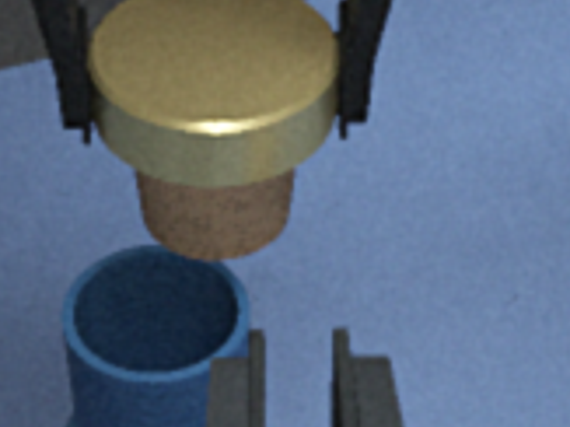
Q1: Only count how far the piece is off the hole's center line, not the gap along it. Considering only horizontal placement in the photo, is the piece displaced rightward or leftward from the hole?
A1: It's displaced rightward.
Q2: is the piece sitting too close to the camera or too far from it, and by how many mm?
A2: too far from the camera, 16.3 mm
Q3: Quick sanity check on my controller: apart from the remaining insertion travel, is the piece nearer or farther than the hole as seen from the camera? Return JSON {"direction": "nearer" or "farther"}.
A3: {"direction": "farther"}
